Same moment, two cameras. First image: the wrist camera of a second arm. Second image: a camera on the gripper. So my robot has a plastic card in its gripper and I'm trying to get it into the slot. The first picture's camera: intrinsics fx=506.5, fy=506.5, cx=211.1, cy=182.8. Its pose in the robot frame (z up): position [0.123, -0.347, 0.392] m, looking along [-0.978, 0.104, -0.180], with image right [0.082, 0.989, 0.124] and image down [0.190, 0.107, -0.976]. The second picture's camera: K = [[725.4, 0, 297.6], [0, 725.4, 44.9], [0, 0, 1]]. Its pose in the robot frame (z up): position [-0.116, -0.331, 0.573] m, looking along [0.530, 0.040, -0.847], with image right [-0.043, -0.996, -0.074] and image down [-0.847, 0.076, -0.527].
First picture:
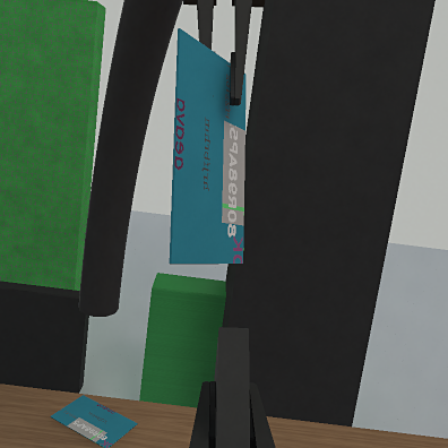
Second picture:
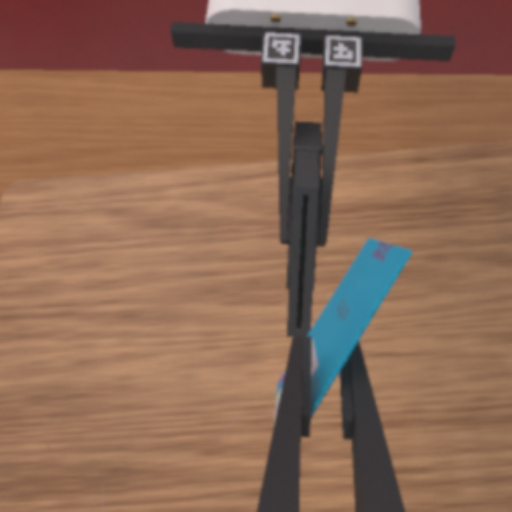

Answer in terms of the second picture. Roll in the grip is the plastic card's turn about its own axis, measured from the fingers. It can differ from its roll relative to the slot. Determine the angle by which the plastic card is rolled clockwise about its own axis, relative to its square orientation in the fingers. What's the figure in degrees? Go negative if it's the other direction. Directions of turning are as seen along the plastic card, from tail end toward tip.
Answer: 31
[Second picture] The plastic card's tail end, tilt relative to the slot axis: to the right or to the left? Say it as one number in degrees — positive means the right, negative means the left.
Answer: 2
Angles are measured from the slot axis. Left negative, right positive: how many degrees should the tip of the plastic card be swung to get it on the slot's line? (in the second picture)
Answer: 2°
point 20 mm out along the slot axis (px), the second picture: (301, 293)
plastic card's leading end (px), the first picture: (210, 263)
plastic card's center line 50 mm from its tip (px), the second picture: (333, 333)
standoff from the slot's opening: 33.8 mm
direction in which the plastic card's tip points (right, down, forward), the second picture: [-0.01, 0.23, 0.97]
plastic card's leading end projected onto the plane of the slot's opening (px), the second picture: (323, 257)
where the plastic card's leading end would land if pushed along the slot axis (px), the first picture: (207, 351)
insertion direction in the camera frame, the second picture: [0.02, -0.22, 0.98]
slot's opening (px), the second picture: (302, 263)
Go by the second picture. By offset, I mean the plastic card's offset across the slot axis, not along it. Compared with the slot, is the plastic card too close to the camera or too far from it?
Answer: Too close
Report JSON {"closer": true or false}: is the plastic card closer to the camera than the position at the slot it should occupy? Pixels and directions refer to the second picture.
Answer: {"closer": true}
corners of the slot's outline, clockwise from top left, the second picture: (303, 196), (308, 196), (301, 328), (296, 328)
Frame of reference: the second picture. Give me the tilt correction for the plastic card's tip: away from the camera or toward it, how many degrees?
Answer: Toward the camera, 26°
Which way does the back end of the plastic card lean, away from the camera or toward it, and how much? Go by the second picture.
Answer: Toward the camera, 26 degrees.
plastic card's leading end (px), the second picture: (325, 309)
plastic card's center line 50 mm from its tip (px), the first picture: (213, 138)
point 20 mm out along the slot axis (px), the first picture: (229, 301)
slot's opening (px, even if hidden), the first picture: (229, 355)
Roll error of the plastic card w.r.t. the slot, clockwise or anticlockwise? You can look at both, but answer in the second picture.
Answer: clockwise
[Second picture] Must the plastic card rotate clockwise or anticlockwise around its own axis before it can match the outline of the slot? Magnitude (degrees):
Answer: anticlockwise, 31 degrees
